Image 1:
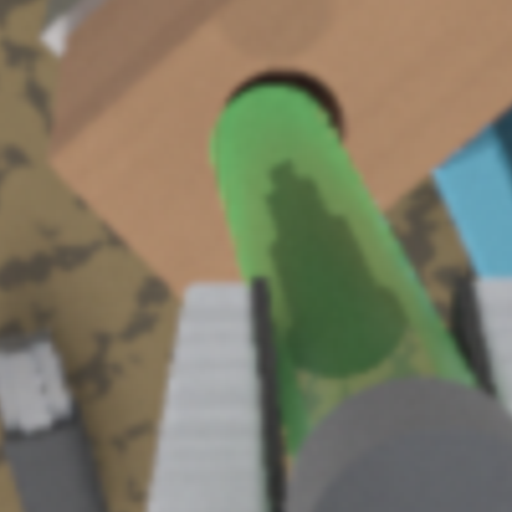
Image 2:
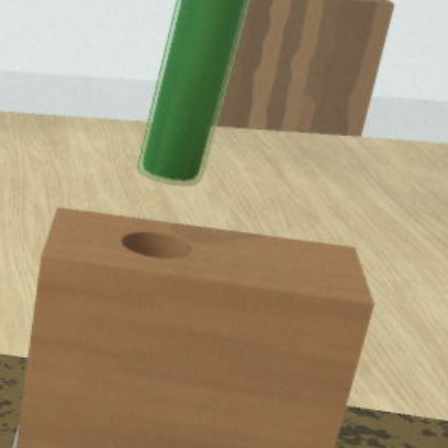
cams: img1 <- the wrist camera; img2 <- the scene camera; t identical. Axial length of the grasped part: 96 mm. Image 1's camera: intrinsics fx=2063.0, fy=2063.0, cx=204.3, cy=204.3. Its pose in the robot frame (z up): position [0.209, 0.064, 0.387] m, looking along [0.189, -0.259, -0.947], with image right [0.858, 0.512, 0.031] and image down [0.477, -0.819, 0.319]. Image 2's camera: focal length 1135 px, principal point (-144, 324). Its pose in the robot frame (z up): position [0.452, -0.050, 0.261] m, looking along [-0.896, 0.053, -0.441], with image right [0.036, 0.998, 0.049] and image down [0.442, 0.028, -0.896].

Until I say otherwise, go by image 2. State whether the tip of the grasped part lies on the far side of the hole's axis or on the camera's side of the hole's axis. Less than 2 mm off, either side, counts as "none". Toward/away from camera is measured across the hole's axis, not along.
far side
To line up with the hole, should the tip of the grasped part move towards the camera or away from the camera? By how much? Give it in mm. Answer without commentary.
towards, 3 mm
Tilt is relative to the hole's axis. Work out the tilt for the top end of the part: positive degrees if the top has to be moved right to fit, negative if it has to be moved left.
-4°
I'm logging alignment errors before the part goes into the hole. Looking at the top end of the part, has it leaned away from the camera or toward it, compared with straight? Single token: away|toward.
away
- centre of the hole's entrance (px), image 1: (282, 129)
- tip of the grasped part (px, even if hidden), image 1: (271, 146)
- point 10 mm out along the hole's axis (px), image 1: (289, 158)
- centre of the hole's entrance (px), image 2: (156, 245)
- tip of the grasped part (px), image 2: (168, 176)
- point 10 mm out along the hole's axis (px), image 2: (165, 195)
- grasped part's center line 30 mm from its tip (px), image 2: (208, 15)
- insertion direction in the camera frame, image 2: [-0.05, 0.90, 0.44]
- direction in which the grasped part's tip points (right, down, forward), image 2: [-0.12, 0.90, 0.43]
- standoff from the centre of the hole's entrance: 13 mm
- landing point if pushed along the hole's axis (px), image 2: (156, 239)
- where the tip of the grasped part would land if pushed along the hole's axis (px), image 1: (264, 109)
